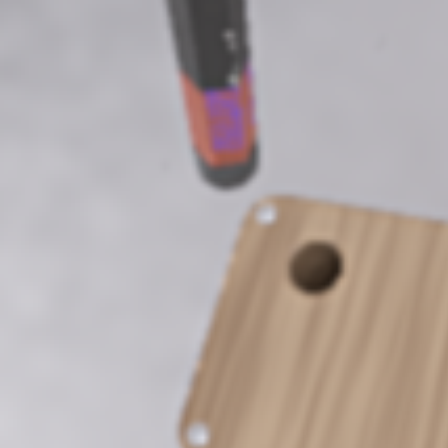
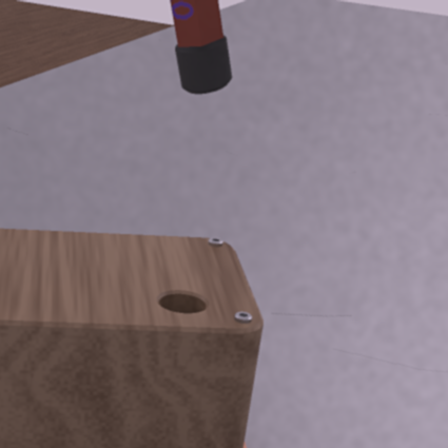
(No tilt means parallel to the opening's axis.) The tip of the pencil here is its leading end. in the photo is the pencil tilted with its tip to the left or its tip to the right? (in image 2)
right
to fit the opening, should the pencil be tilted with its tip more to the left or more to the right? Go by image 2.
left
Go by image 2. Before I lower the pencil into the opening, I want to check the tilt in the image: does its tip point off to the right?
Yes
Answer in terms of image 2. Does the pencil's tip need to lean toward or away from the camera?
It needs to lean toward the camera.
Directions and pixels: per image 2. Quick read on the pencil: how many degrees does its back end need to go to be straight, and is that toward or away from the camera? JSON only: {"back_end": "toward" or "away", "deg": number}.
{"back_end": "away", "deg": 7}
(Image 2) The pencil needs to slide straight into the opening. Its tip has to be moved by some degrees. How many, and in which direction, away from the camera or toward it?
7 degrees, toward the camera.
